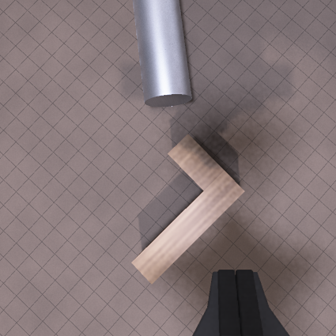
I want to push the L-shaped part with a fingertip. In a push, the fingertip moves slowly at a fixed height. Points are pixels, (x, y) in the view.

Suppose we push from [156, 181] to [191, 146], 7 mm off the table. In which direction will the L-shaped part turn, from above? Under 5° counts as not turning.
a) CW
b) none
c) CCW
a
